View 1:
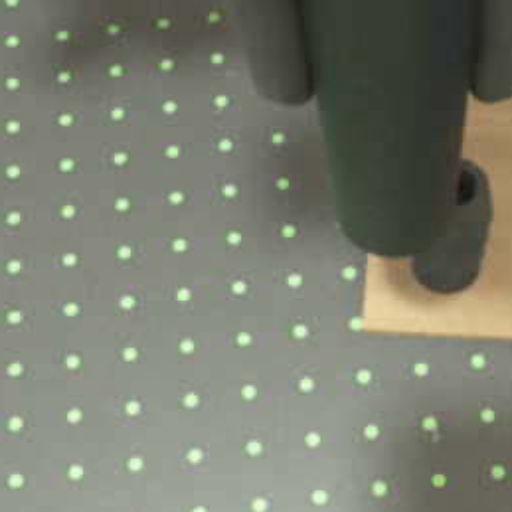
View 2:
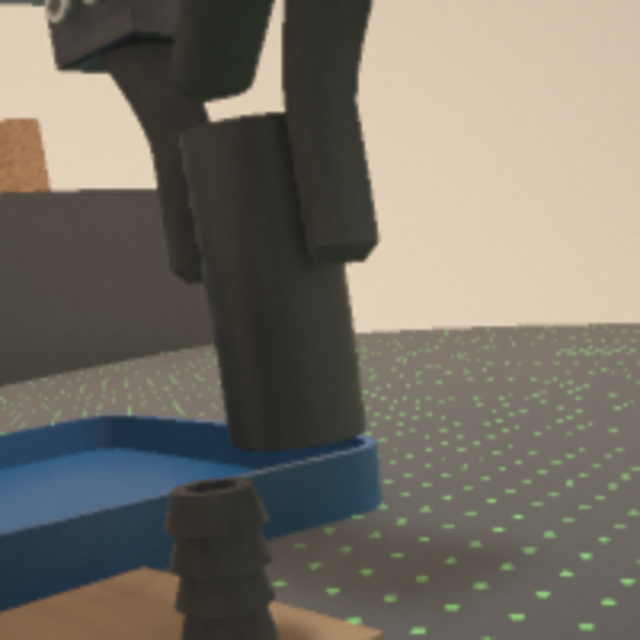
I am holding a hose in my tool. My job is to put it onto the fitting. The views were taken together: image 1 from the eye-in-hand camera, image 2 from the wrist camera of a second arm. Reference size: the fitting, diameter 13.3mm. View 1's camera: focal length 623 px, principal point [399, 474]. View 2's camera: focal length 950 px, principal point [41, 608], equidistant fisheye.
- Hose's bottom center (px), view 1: [394, 206]
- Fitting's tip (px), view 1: [455, 186]
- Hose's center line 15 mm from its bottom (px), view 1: [392, 121]
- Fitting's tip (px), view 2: [211, 486]
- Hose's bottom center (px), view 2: [298, 436]
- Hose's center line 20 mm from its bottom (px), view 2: [274, 272]
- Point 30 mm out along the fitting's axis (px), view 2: [177, 246]
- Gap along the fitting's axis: 5.3 mm
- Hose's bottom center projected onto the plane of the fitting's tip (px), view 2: [302, 479]
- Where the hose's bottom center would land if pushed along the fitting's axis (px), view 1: [394, 228]
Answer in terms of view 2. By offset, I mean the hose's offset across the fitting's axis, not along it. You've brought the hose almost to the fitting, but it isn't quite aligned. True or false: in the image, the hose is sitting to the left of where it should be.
False
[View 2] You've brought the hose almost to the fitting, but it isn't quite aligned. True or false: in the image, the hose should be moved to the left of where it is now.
True
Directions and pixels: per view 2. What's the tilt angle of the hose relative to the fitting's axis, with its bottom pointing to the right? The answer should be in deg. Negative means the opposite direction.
+0.9
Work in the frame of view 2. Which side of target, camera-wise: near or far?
Near.
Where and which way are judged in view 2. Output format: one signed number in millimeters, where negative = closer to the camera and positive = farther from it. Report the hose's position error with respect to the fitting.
-1.7
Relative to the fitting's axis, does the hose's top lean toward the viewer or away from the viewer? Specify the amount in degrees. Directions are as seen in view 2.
0.9 degrees toward
